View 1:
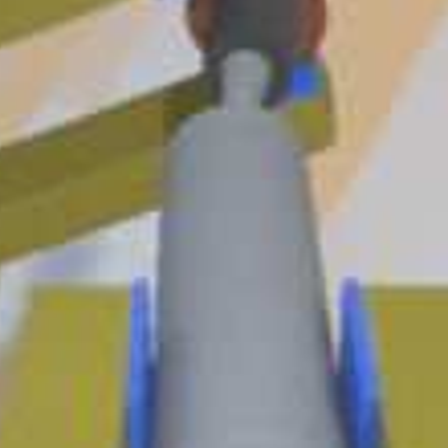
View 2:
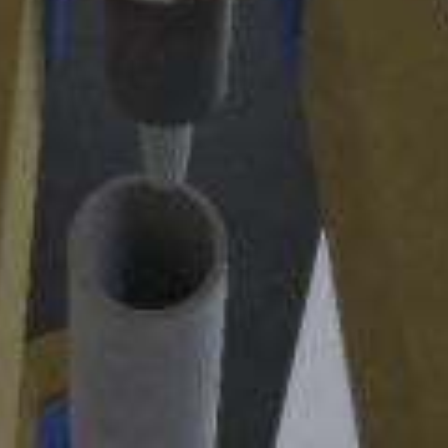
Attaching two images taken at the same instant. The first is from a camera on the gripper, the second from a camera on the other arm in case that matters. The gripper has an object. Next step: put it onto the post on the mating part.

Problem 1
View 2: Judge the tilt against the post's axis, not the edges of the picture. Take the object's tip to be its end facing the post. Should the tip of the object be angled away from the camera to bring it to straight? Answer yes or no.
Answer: yes
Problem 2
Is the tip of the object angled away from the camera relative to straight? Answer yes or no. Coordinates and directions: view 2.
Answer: no
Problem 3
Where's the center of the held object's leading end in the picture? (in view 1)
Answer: [235, 167]
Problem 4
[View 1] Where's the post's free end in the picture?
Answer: [238, 117]
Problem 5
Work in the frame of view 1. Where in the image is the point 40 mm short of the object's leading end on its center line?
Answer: [246, 423]
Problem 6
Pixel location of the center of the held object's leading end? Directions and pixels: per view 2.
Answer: [148, 242]
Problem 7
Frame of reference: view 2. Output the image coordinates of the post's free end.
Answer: [164, 174]
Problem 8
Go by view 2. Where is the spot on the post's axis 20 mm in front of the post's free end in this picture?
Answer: [162, 334]
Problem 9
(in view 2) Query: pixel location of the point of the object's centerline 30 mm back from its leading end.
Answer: [142, 433]
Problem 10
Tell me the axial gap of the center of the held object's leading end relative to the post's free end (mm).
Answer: 8 mm
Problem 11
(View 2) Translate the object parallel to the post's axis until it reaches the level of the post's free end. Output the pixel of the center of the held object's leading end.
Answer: [148, 176]
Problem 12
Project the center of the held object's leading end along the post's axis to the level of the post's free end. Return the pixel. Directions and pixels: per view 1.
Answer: [241, 129]
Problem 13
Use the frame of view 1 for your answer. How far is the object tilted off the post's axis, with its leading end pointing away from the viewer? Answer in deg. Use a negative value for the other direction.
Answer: 3
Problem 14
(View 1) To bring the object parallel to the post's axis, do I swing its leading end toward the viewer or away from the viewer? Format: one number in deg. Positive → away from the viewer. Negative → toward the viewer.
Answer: -3
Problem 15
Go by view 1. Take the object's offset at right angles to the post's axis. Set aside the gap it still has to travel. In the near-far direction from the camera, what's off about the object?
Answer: It's too far from the camera.
